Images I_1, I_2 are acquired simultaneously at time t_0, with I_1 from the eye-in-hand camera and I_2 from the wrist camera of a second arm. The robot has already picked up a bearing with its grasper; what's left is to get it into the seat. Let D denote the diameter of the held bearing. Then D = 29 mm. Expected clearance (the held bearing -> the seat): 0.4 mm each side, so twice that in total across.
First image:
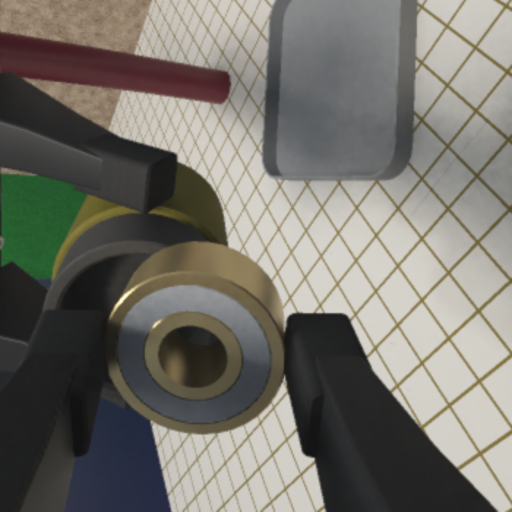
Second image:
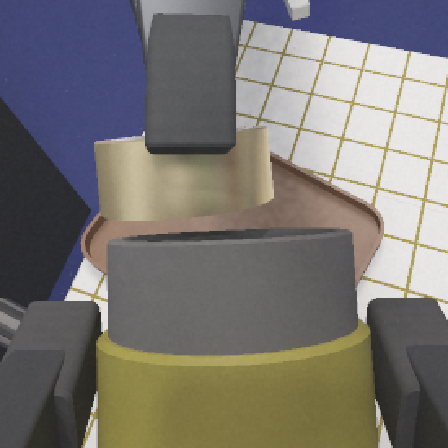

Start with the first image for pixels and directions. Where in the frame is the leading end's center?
(202, 317)

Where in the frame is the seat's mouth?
(136, 326)

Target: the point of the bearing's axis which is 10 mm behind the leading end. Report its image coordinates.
(194, 350)

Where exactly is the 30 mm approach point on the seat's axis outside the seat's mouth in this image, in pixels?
(115, 461)

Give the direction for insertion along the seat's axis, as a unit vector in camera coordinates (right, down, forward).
[-0.03, -0.31, 0.95]

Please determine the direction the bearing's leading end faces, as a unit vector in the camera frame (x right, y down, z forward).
[0.12, -0.24, 0.96]

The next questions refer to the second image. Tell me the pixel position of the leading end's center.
(188, 203)

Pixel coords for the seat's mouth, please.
(229, 234)

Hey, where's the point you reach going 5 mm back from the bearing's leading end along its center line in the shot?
(185, 174)

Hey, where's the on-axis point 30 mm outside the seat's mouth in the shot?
(221, 37)

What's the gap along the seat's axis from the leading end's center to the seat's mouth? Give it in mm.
5 mm

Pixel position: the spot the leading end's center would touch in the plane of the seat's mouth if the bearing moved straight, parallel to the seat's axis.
(189, 232)

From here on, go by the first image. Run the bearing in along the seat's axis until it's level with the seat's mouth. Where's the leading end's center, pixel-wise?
(201, 302)

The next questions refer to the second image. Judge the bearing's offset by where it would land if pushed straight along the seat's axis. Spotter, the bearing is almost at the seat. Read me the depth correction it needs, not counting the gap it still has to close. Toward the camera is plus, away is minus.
+12 mm

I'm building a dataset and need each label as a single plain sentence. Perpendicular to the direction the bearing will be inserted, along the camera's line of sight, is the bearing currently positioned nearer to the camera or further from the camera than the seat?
It is positioned further from the camera.

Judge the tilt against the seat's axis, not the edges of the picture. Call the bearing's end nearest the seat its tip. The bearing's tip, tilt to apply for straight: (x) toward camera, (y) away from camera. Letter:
x

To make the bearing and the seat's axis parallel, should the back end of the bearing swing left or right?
right

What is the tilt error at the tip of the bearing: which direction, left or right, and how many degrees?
Right, 3°

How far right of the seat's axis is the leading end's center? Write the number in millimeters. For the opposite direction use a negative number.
-6

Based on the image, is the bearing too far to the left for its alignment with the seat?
Yes

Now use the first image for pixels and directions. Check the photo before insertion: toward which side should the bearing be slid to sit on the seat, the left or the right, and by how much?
The left, 12 mm

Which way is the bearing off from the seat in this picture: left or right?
right

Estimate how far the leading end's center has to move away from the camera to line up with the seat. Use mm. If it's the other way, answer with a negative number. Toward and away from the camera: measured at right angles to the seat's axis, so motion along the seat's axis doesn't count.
6

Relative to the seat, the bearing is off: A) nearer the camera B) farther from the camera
A
